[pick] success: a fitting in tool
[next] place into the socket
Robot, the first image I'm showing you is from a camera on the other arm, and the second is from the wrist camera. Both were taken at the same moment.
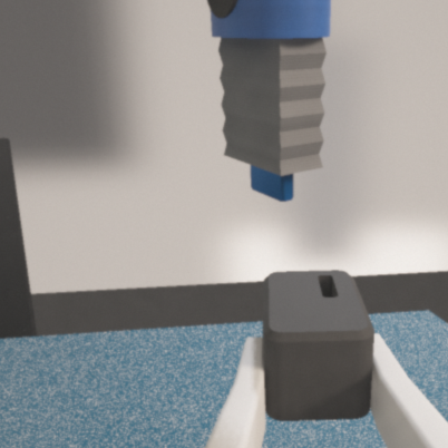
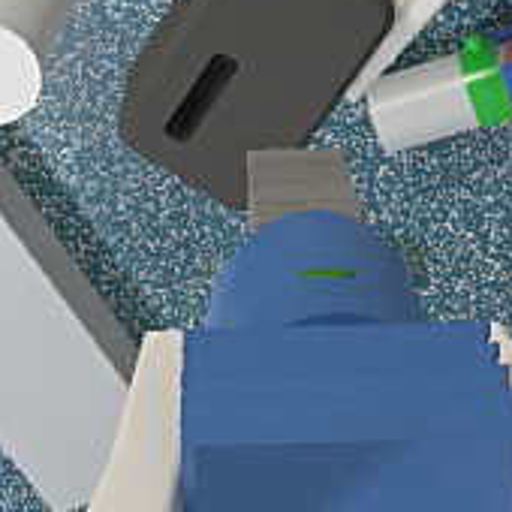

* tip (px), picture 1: (271, 194)
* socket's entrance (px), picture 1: (327, 285)
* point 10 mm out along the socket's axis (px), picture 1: (328, 249)
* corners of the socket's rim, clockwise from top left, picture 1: (317, 275), (332, 275), (338, 297), (322, 297)
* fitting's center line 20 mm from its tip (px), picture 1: (270, 107)
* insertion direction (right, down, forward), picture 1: [0.02, 0.92, 0.38]
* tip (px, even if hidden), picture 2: (292, 219)
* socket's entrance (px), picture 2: (200, 98)
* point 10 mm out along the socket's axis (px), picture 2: (199, 123)
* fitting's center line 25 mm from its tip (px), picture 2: (307, 303)
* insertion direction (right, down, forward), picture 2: [0.02, -0.38, 0.93]
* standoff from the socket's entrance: 24.6 mm
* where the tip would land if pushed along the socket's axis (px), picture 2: (286, 146)
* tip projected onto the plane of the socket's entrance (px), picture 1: (273, 288)
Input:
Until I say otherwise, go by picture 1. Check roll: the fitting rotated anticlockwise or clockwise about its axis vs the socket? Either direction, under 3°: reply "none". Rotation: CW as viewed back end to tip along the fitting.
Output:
anticlockwise
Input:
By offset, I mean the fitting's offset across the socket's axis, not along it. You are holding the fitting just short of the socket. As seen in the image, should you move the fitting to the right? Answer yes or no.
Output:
Yes
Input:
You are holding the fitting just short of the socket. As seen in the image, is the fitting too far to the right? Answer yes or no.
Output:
No
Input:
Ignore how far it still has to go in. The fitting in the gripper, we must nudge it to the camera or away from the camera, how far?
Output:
Away from the camera, 1.5 mm.
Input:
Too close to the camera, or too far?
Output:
Too close.
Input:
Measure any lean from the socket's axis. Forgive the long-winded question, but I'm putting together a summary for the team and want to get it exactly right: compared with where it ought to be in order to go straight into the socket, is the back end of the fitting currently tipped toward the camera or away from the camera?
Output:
Toward
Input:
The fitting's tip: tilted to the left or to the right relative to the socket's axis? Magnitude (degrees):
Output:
left, 0.7°
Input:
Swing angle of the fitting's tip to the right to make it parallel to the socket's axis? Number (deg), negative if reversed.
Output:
+0.7
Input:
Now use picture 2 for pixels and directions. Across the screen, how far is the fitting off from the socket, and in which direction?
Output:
12.0 mm to the right
